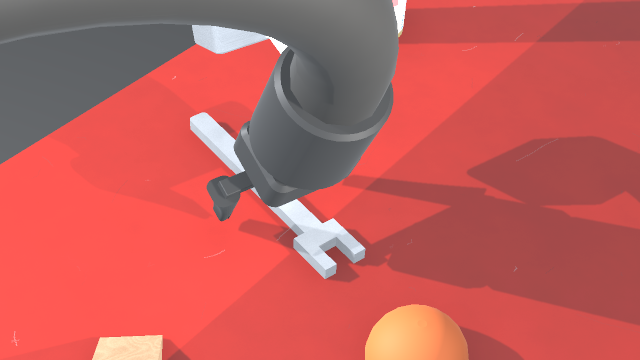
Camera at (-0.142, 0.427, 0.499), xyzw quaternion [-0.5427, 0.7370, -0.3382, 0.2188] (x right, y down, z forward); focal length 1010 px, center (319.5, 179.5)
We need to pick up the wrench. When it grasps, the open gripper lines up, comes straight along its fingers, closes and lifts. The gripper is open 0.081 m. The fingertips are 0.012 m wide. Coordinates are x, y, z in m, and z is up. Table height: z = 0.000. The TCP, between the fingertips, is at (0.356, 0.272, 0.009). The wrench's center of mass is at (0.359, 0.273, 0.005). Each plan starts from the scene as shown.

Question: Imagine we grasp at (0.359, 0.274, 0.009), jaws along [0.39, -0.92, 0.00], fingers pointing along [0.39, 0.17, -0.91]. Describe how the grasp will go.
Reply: It's held firmly, and lifts cleanly.

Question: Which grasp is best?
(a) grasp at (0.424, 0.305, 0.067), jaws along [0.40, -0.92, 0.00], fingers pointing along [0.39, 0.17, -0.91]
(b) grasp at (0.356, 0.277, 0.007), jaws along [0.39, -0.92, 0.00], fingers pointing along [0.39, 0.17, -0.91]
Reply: (b)

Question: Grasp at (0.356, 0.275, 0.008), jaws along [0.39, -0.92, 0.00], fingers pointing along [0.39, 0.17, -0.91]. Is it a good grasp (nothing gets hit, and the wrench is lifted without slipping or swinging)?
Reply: Yes.

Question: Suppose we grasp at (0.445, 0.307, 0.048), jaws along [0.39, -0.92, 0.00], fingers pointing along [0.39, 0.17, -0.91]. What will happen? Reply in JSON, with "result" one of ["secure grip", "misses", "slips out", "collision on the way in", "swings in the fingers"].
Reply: {"result": "misses"}

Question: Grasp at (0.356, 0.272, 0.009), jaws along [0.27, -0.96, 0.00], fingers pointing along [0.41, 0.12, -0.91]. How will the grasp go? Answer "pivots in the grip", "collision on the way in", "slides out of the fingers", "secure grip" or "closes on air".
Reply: secure grip
